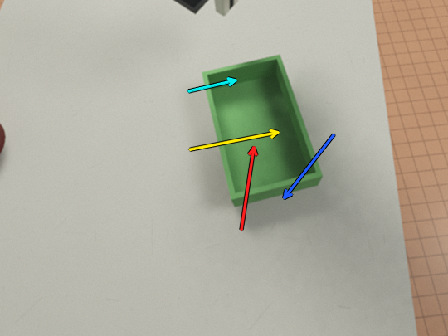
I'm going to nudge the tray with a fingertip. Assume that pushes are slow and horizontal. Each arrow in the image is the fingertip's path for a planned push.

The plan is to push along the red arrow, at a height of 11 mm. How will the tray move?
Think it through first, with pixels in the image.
The push goes from (241, 229) to (253, 147).
In the image, it goes mostly up.
The center of mass is at (258, 129).
The push's line passes through the center of mass.
Pushing up, through the center of mass, slides it with almost no turn.
Answer: It slides along with almost no turn.
